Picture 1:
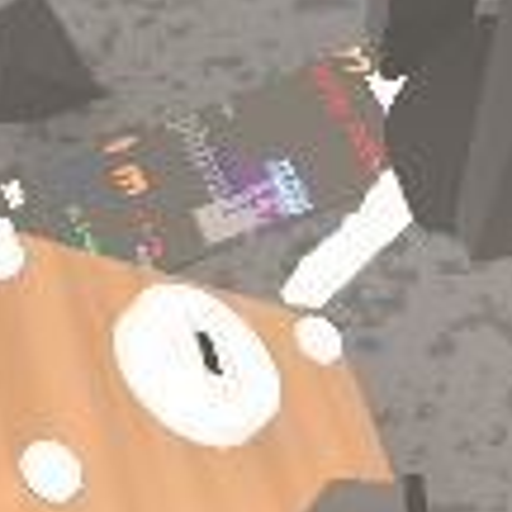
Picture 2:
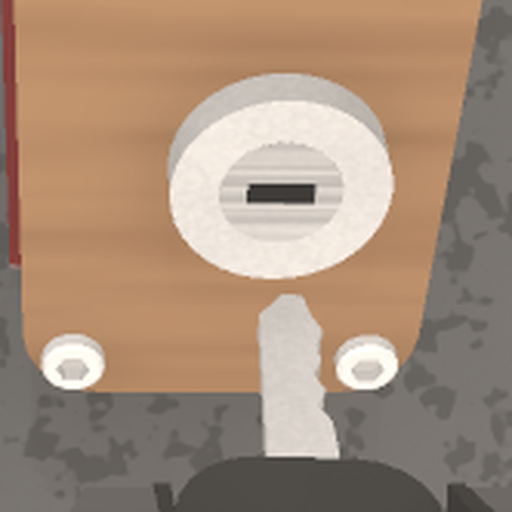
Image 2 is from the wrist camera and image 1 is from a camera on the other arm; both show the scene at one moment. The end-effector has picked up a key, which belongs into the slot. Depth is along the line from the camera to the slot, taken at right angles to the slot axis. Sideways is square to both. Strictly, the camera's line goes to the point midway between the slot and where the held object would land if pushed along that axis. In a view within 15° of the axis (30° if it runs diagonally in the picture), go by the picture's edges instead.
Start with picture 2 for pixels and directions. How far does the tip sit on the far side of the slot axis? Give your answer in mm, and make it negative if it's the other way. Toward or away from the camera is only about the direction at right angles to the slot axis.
4.2

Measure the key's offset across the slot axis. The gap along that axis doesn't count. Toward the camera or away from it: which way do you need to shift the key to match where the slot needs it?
Toward

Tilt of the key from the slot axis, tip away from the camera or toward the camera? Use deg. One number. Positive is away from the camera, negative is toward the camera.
1

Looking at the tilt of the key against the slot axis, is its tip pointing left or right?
Right

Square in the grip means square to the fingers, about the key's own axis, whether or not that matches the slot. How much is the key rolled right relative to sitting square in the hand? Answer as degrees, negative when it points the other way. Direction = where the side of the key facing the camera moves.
0
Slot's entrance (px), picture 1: (208, 352)
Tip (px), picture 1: (290, 299)
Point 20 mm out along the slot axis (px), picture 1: (306, 250)
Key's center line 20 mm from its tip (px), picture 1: (395, 198)
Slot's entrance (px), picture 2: (281, 193)
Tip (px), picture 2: (290, 303)
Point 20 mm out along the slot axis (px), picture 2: (300, 327)
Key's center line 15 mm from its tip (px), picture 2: (299, 412)
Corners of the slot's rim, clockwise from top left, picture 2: (248, 182), (316, 183), (314, 204), (246, 204)
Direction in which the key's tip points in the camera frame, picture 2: [0.02, -0.69, 0.73]
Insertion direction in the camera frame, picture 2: [-0.02, -0.69, 0.72]
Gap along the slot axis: 11.8 mm
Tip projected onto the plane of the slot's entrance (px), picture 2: (280, 227)
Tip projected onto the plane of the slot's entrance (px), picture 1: (234, 357)
